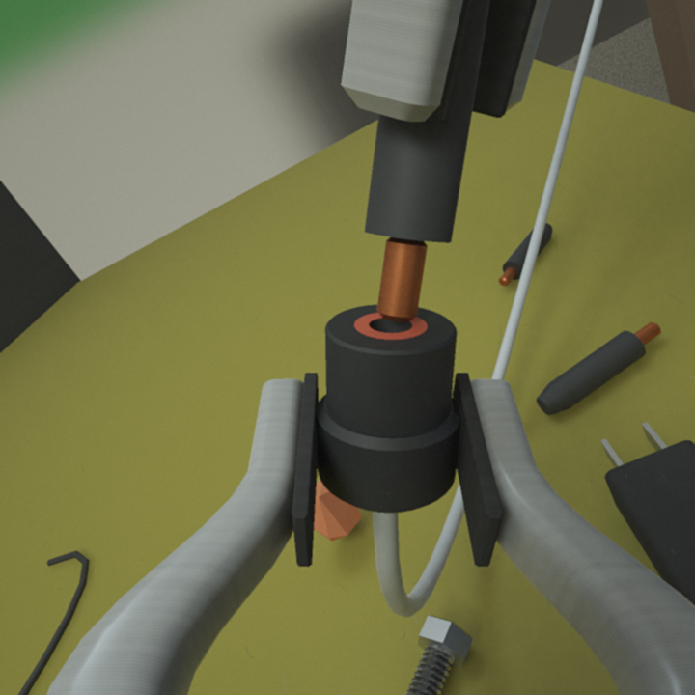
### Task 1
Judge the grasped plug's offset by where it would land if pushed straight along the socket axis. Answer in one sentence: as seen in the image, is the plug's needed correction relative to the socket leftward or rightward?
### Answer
Its needed correction is leftward.
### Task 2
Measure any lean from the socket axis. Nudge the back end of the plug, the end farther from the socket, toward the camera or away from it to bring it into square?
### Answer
Toward the camera
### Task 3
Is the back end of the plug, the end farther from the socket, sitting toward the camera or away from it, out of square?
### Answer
Away from it
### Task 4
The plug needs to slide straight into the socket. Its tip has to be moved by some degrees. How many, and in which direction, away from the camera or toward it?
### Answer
10 degrees, away from the camera.
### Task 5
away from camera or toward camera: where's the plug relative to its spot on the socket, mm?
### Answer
away from camera, 1.1 mm
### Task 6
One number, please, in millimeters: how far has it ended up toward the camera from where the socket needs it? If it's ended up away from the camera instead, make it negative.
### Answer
-1.1 mm
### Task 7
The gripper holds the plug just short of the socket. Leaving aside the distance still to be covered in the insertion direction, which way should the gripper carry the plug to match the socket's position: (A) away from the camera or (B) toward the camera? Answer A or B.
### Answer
B
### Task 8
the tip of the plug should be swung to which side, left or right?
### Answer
right
